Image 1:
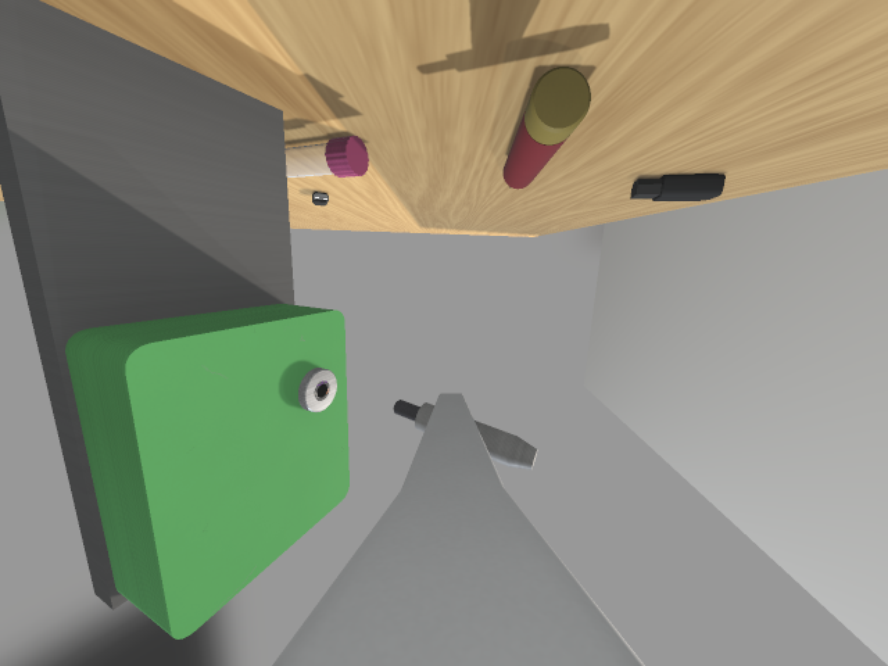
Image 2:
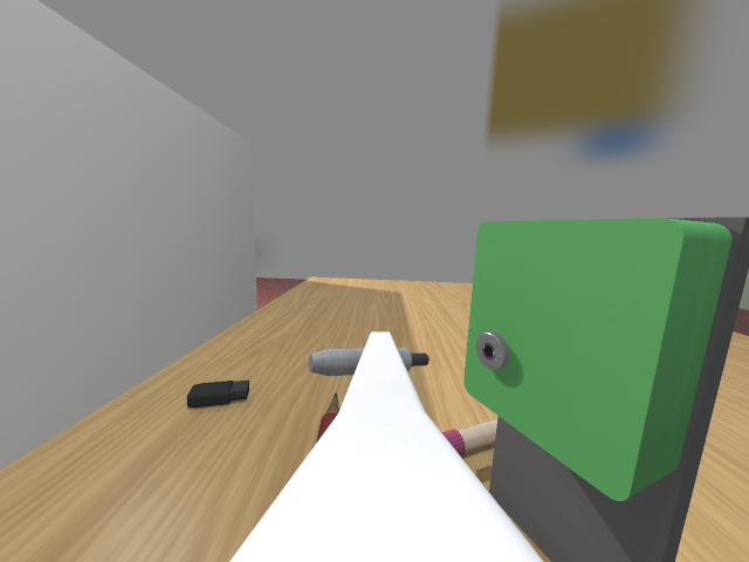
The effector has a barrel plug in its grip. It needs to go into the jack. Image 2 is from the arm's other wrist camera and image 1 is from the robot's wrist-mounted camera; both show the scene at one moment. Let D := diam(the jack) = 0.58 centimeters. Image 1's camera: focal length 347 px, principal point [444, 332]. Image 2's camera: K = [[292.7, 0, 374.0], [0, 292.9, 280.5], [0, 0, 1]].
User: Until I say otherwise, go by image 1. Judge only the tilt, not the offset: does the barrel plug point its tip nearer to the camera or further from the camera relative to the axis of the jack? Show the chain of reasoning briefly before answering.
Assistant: If it were straight, the barrel plug would be seen about 60° from end-on
It's seen about 64° from end-on
Its tail end leans 64 - 60 = 4° further from the camera, so its tip points nearer to the camera
=> nearer
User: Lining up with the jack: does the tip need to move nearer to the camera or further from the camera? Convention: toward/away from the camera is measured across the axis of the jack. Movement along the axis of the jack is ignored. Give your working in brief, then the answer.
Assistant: Image 1: tip at [396, 405], jack at [322, 390]
Image 2: tip at [426, 359], jack at [488, 351]
Let g be the gap along the axis, d the offset away from image 1's camera, and s the offset downward in image 1
s ≈ -1.3 mm
In image 1 it looks 27.1 mm out along the axis: 0.75 g + 0.66 d = 27.1
In image 2 it looks -1.4 mm across the axis (down is positive): -0.85 d - 0.53 s = -1.4
Solving: g = 34.0 mm, d = 2.5 mm
=> nearer
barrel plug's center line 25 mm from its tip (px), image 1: [457, 429]
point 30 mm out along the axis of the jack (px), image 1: [383, 406]
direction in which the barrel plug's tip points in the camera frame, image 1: [-0.89, -0.25, 0.38]
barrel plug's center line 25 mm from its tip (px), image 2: [376, 360]
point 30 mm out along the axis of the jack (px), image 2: [437, 360]
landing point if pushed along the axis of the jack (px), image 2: [484, 349]
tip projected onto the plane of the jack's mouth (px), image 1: [327, 388]
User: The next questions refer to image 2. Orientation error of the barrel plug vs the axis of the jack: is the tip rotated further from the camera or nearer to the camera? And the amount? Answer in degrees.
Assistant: 4° further
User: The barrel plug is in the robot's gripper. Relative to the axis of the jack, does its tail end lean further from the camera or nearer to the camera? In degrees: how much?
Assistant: 4° nearer
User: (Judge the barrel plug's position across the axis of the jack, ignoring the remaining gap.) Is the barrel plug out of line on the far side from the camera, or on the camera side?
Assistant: On the far side from the camera, 2.4 mm.
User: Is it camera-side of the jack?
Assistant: No.
